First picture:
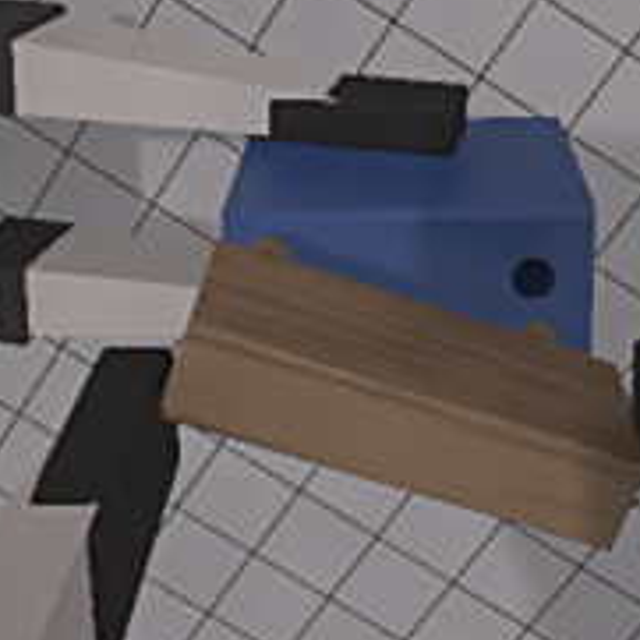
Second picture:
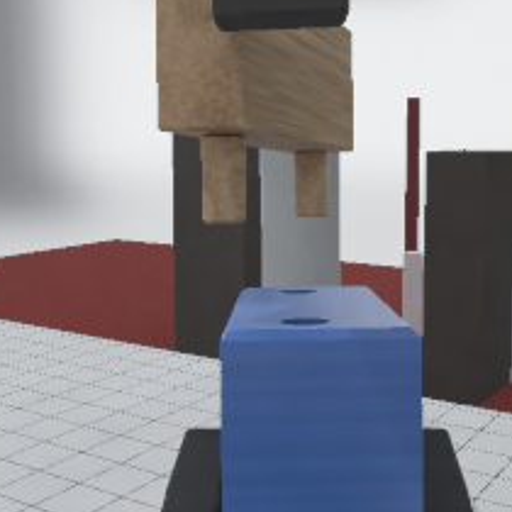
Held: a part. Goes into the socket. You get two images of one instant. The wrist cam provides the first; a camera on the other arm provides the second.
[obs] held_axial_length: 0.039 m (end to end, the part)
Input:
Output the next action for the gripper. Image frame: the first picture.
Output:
Roll the part 20° counterclockwise, as seen from its rear end. Shift the part 5 mm to the far side. Then slide it straight in.
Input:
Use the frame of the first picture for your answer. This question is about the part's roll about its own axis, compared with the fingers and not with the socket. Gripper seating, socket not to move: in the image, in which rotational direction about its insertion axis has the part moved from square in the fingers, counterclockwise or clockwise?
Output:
Clockwise
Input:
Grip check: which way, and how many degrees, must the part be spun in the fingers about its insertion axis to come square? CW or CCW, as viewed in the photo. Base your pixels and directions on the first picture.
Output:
CCW 20°
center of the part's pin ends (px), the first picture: [403, 297]
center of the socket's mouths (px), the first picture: [404, 280]
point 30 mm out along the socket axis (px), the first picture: [406, 375]
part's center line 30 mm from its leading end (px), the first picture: [405, 404]
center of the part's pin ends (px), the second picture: [274, 219]
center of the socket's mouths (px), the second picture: [300, 304]
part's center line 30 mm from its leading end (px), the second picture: [272, 49]
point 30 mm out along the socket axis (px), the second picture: [299, 134]
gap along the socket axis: 15 mm
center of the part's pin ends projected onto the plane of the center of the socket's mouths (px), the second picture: [274, 304]
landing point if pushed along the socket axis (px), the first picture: [403, 255]
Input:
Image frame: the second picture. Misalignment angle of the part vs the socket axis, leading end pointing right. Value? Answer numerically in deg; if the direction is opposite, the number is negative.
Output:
0
